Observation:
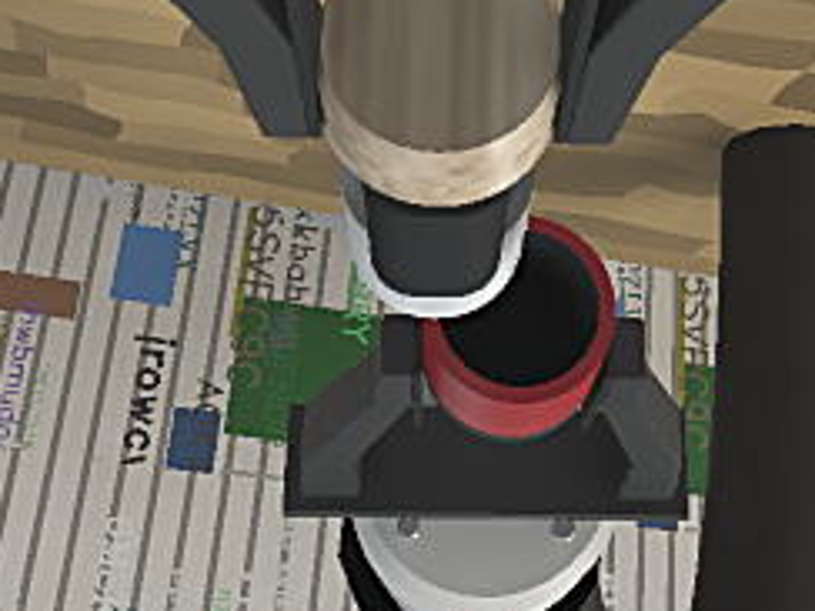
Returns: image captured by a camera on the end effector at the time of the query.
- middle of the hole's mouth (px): (519, 306)
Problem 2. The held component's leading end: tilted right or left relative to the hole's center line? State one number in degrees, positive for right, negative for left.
0
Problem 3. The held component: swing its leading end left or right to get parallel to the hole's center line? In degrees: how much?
0°
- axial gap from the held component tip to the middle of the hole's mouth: 17.9 mm
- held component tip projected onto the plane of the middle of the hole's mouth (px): (435, 274)
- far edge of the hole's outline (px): (527, 229)
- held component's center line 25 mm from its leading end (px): (437, 171)
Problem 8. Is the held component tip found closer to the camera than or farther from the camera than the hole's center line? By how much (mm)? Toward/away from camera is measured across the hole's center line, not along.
3.4 mm farther
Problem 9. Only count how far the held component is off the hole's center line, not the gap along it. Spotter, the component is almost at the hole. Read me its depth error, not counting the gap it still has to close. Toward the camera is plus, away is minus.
-3.4 mm
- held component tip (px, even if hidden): (436, 236)
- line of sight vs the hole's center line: 16°
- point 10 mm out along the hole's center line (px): (523, 287)
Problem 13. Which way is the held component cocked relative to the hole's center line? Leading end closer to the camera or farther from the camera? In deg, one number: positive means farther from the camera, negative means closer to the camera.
0
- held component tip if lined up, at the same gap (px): (527, 270)
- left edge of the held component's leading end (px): (354, 226)
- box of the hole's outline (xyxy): [438, 229, 599, 386]
